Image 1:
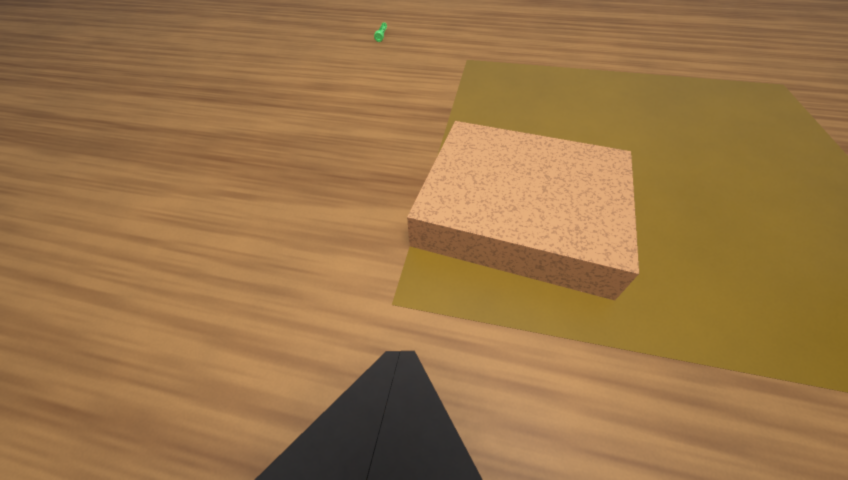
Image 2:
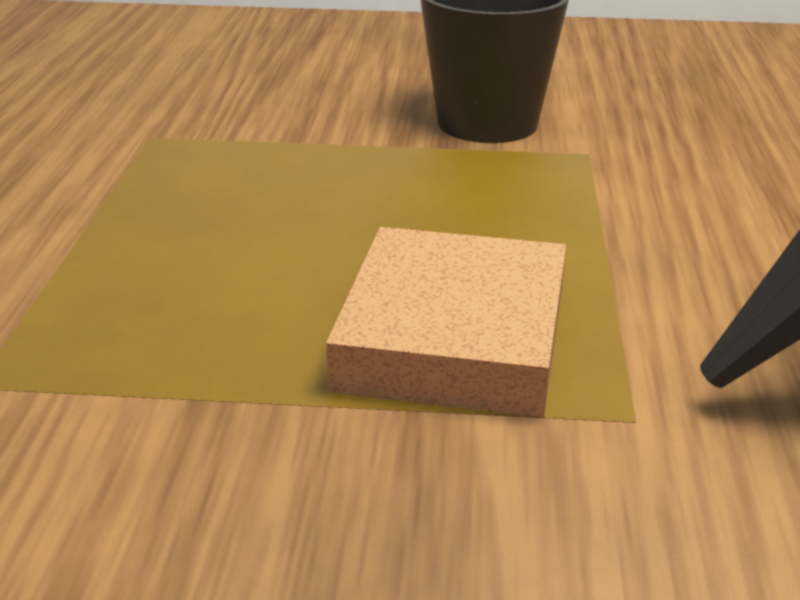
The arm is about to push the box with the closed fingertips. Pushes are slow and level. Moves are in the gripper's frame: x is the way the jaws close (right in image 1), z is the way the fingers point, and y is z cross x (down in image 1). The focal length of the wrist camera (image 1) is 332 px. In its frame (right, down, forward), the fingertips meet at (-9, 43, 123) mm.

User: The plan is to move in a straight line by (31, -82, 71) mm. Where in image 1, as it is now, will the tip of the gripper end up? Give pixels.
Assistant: (460, 165)

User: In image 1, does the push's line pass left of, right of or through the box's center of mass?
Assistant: Left of it

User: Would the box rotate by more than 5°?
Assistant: Yes
